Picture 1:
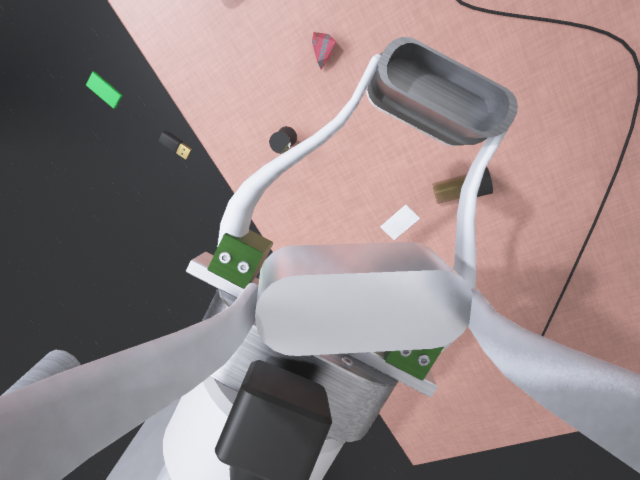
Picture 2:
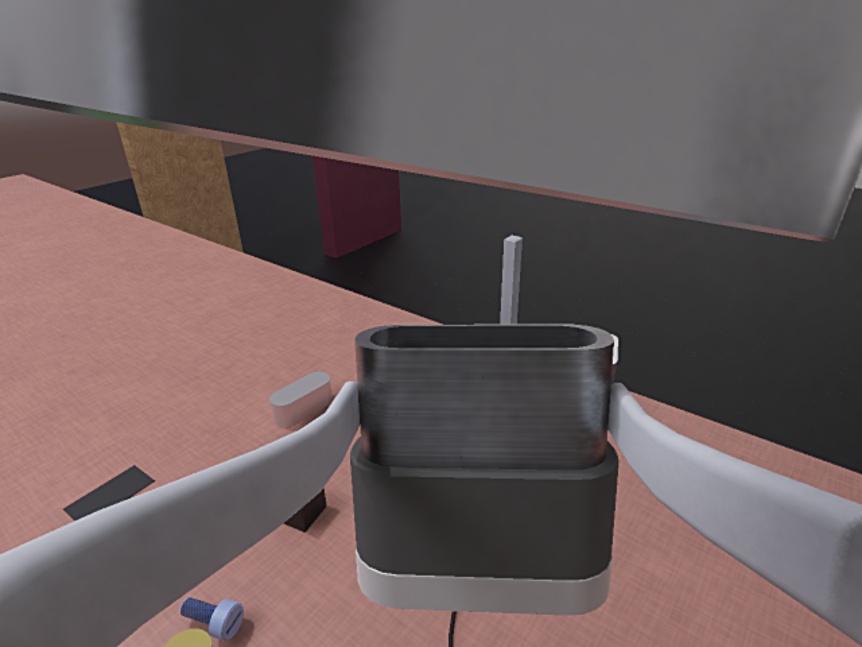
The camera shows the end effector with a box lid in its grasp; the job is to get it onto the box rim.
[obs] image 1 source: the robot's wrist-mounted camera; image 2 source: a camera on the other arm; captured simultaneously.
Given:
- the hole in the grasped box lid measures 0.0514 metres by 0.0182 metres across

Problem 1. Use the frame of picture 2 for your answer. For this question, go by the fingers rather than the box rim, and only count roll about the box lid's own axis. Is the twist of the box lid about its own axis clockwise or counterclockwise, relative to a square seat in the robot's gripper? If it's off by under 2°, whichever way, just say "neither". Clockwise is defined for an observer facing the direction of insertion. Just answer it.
neither
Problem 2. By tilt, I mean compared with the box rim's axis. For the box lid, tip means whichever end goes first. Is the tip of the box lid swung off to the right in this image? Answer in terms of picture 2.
No.
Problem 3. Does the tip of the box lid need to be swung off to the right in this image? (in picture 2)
Yes.
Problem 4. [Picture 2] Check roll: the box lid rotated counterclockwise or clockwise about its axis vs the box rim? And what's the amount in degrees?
counterclockwise, 27.4°
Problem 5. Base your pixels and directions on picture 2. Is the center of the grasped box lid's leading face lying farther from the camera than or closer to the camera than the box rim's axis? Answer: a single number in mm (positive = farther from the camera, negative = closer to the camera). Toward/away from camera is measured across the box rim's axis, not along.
-66
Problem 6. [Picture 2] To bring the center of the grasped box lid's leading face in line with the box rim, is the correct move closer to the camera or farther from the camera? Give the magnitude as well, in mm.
farther, 66 mm
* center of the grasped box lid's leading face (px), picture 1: [351, 278]
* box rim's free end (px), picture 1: [447, 87]
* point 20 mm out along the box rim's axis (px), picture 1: [462, 78]
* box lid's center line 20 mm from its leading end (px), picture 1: [364, 308]
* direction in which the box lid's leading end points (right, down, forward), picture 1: [-0.08, -0.31, 0.95]
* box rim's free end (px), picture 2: [481, 336]
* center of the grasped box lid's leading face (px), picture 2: [481, 179]
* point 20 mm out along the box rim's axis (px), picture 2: [481, 234]
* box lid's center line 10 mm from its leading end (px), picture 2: [513, 14]
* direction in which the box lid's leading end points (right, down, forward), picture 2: [-0.17, 0.94, 0.29]
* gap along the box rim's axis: 31 mm
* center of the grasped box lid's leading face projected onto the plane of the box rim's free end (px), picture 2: [480, 571]
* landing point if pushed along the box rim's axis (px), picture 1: [352, 252]
